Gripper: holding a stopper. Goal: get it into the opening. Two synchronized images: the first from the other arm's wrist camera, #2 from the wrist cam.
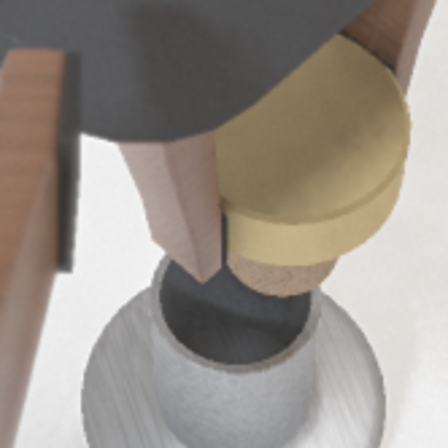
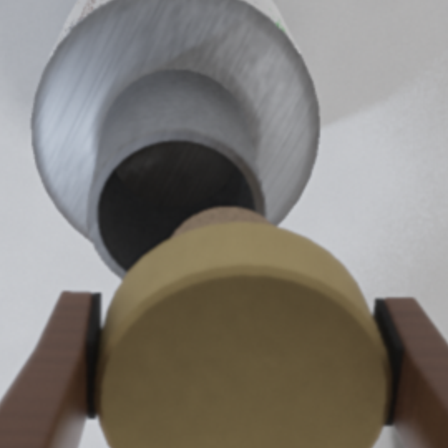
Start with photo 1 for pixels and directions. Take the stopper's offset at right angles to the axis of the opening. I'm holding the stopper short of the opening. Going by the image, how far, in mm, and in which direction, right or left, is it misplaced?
8.6 mm, right

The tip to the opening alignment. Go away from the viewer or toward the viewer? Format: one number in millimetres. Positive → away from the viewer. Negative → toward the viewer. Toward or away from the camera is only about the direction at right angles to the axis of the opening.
-4.6

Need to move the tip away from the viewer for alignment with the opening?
no

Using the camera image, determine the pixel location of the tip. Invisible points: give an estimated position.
[281, 244]

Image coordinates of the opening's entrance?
[235, 295]

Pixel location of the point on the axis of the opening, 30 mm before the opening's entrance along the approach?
[237, 223]

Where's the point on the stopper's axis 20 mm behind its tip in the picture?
[284, 192]

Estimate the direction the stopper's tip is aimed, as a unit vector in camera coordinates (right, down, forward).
[0.06, 0.55, 0.83]

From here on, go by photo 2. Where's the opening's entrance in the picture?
[176, 217]

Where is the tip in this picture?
[226, 266]

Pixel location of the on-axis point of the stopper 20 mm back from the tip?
[232, 317]

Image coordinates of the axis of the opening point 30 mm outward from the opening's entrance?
[177, 284]

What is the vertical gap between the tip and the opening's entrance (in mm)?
14.5

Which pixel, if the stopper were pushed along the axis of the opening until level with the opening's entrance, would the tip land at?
[222, 234]

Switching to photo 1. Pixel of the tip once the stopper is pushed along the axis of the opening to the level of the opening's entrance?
[278, 278]
